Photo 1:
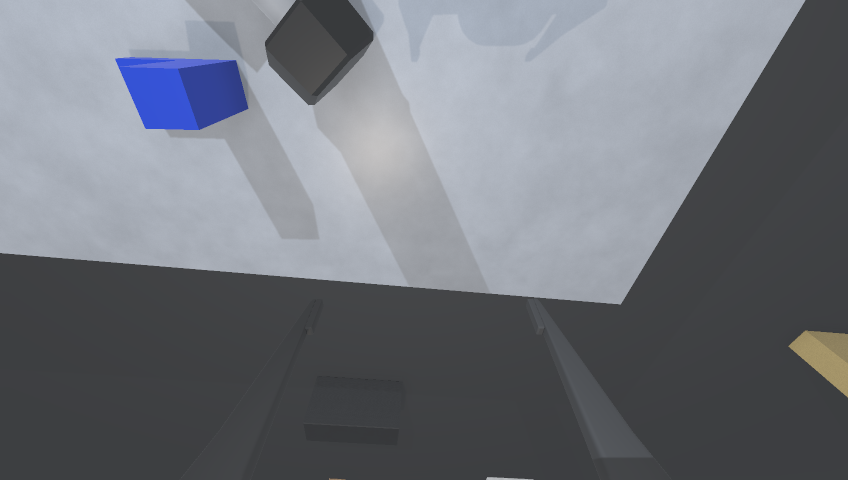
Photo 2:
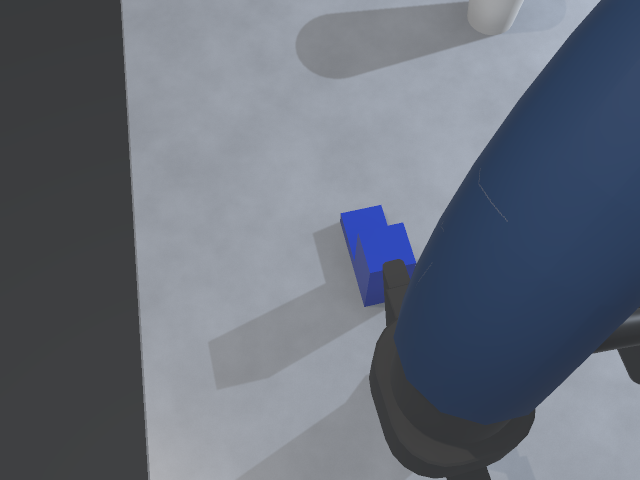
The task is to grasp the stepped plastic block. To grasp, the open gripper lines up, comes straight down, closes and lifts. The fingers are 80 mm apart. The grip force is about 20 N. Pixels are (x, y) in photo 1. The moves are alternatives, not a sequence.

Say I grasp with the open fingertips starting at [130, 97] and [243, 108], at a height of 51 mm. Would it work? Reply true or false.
true

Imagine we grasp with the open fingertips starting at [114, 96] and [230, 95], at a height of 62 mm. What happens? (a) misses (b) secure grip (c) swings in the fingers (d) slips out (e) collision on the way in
b

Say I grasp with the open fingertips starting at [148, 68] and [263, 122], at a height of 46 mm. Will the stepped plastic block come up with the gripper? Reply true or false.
true

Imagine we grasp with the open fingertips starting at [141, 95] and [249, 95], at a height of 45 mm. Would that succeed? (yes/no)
yes

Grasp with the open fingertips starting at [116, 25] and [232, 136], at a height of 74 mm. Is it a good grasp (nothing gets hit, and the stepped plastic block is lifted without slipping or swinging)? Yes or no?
No

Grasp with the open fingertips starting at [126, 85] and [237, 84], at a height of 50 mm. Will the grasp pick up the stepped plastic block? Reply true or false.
true

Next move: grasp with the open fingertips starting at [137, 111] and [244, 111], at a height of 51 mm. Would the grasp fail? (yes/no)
no
